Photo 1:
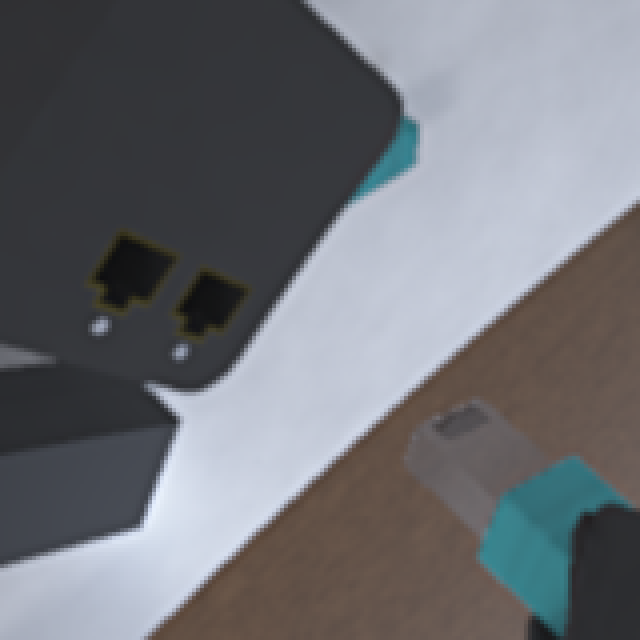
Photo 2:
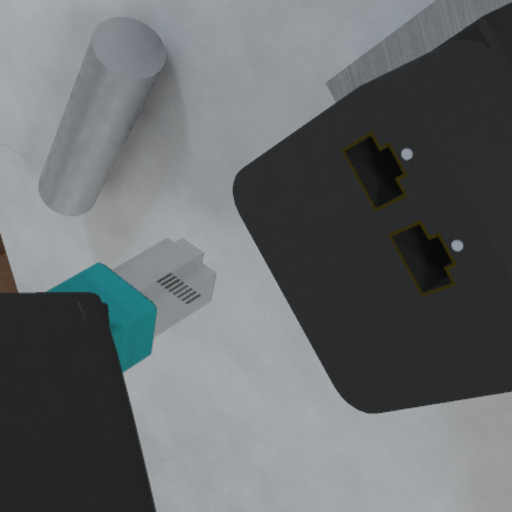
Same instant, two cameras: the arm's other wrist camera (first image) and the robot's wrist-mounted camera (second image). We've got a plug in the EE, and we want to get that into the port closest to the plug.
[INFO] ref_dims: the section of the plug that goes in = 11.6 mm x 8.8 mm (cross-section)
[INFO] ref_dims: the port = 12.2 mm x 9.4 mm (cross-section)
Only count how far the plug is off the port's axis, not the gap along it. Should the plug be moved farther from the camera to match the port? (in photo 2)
No
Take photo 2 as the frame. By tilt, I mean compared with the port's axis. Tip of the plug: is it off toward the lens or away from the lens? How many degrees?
Away from the lens, 3°
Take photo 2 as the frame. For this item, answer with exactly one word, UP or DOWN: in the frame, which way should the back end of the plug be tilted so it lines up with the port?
UP
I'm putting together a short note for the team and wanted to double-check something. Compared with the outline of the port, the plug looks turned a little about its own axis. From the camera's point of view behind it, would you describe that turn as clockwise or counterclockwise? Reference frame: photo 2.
Counterclockwise
